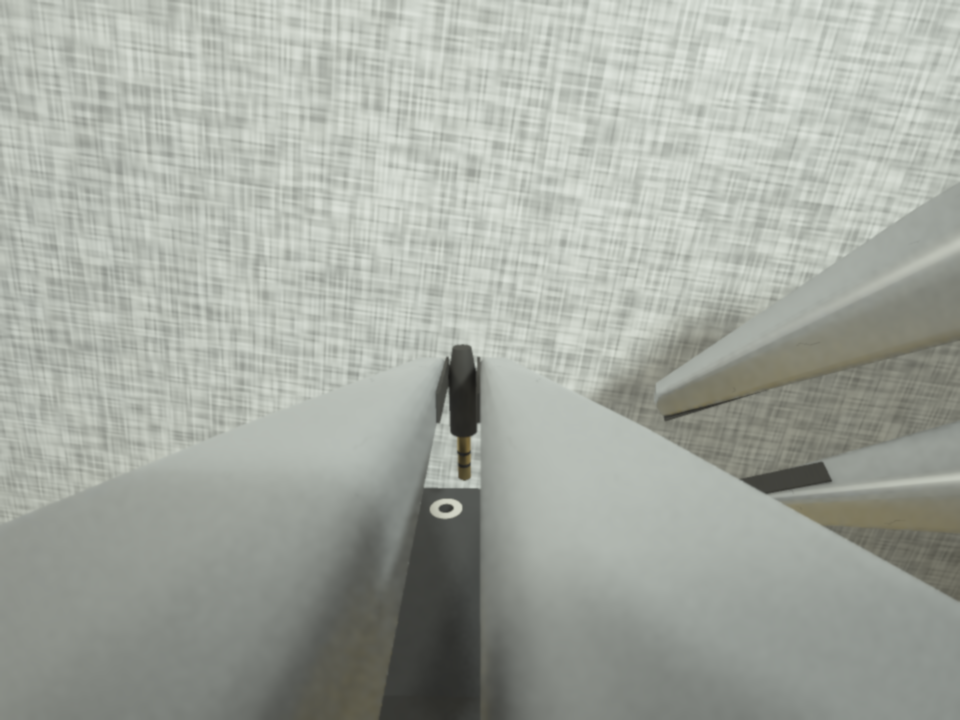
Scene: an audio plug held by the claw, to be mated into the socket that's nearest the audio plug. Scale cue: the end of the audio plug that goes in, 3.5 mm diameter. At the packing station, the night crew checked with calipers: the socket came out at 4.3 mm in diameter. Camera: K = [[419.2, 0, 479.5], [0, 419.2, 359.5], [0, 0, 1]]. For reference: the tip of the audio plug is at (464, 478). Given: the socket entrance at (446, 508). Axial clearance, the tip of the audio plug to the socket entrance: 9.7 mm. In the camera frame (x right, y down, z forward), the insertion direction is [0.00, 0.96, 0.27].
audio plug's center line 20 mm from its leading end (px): (463, 409)
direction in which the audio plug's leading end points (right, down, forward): [0.00, 0.94, 0.34]
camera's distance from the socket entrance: 12.0 cm
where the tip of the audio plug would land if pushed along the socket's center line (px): (464, 510)
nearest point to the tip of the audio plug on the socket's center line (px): (445, 476)
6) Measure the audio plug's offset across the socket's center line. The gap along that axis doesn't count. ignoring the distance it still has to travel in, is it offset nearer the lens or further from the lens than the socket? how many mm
nearer the lens, 1.1 mm
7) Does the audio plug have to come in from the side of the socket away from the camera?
No
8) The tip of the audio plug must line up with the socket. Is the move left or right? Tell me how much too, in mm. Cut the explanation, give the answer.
5.0 mm left
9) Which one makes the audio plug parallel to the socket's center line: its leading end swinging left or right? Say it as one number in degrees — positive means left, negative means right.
+1
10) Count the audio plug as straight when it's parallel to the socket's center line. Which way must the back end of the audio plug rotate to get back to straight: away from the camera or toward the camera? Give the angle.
Away from the camera, 4°
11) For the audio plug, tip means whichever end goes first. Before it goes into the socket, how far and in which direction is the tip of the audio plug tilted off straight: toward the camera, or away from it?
4° away from the camera
